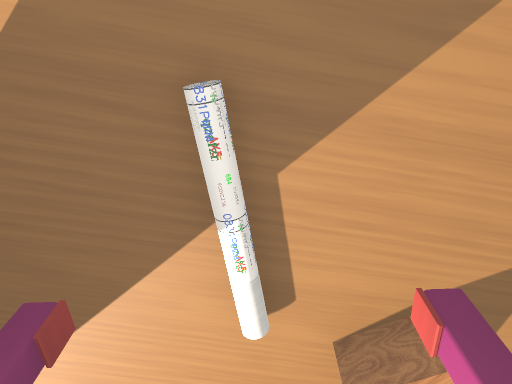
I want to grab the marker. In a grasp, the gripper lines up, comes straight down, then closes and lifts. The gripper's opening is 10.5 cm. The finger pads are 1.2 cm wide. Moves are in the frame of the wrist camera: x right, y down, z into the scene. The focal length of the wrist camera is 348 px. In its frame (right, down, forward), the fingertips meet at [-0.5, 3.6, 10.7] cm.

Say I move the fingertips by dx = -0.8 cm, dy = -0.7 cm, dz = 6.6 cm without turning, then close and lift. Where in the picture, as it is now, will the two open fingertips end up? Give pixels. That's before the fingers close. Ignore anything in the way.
[125, 254] and [335, 246]

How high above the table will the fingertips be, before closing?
1.5 cm

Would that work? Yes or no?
No
